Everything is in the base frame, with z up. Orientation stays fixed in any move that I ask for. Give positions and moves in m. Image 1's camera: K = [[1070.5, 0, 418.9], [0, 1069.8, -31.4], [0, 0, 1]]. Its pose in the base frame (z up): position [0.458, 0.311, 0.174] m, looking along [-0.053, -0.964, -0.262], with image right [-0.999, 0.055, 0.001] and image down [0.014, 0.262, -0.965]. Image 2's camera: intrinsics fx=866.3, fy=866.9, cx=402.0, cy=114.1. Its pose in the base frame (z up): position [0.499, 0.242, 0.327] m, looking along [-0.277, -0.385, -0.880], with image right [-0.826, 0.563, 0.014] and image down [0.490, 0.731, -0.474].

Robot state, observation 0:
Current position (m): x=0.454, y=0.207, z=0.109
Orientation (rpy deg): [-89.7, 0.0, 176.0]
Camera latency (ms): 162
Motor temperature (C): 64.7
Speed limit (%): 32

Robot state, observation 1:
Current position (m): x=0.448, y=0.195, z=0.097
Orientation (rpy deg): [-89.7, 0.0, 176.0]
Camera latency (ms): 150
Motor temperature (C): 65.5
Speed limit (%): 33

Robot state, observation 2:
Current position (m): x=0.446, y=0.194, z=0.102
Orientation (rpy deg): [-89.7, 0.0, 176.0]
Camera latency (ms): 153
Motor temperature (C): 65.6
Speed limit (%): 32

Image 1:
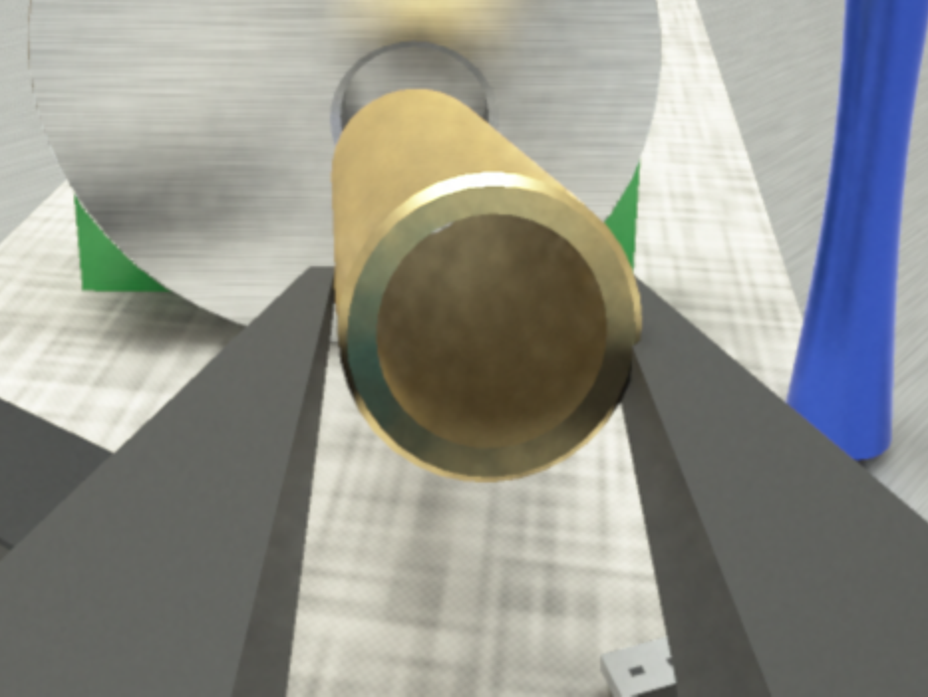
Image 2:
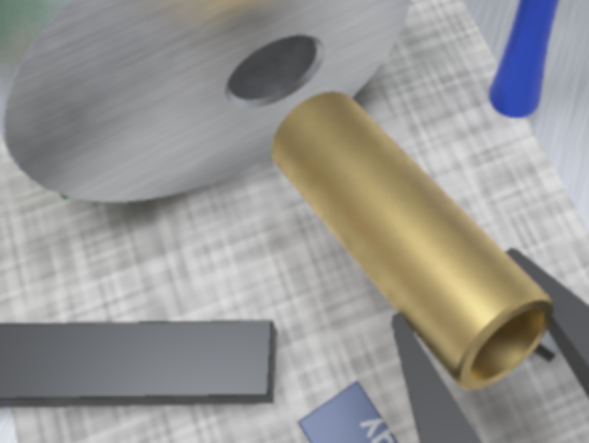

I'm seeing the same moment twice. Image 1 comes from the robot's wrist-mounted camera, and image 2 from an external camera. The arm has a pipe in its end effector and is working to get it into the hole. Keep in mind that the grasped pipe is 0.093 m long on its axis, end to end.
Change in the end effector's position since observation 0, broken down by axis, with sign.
x=-0.008, y=-0.013, z=-0.007

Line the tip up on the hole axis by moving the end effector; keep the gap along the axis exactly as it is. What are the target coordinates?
x=0.447, y=0.194, z=0.101
